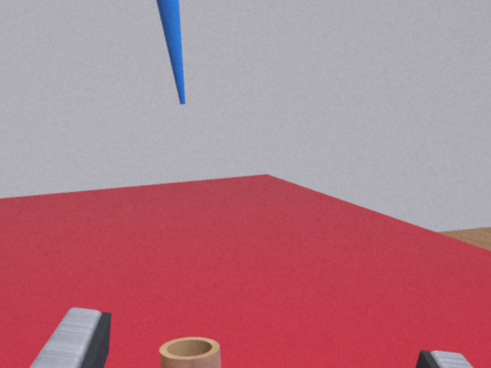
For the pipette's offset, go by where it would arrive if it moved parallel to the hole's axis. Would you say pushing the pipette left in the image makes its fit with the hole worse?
No

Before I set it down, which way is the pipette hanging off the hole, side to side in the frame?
Right

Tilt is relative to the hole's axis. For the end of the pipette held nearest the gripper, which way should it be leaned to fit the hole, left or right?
right

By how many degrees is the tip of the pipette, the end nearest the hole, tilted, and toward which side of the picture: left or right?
4.5° to the right
